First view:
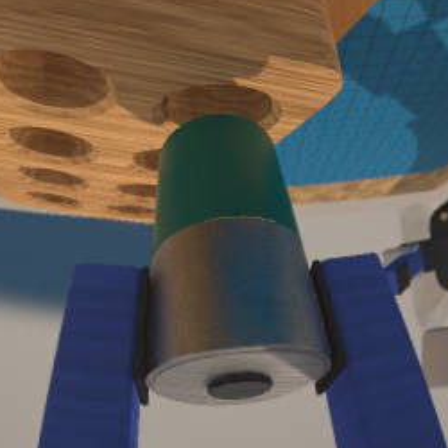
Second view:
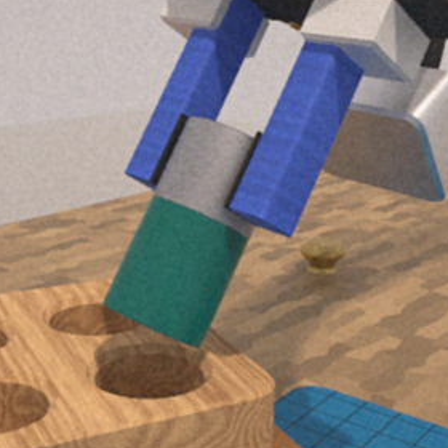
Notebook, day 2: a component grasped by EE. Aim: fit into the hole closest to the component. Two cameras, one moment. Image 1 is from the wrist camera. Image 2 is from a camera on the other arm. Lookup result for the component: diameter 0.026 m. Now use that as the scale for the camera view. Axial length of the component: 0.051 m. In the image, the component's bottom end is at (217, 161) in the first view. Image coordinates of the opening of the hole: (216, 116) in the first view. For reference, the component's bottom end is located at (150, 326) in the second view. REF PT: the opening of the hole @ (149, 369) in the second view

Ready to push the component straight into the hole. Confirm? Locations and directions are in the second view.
No. Tilt the component's back end 25° left and 19° to the near side, pivoting on its leading end. Then guide it straight in.
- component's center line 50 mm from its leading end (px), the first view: (239, 383)
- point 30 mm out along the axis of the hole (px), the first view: (216, 246)
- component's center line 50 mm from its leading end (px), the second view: (236, 139)
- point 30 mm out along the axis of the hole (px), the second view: (151, 250)
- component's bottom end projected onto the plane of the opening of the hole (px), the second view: (150, 369)
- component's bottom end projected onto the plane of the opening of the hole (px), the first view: (217, 116)

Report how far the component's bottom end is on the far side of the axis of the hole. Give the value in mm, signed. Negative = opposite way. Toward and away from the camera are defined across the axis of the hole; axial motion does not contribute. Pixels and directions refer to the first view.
0.0
